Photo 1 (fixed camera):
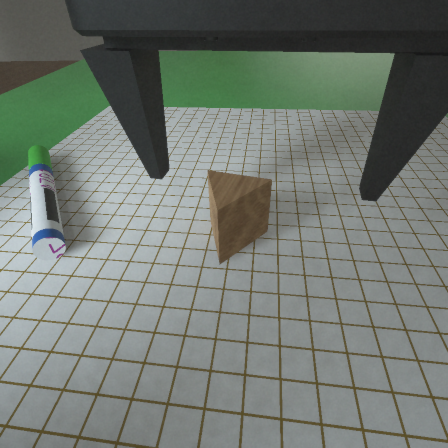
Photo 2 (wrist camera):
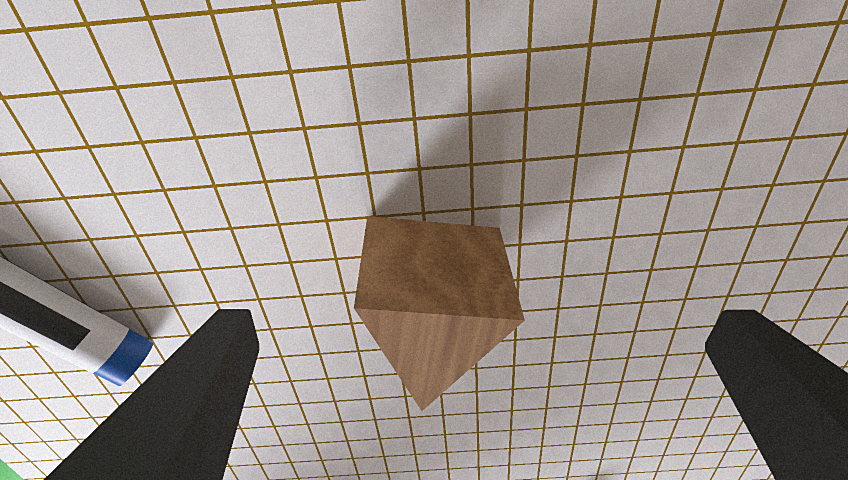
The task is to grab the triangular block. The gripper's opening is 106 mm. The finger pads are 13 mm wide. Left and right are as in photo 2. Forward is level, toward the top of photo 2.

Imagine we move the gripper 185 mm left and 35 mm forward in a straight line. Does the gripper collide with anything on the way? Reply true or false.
true
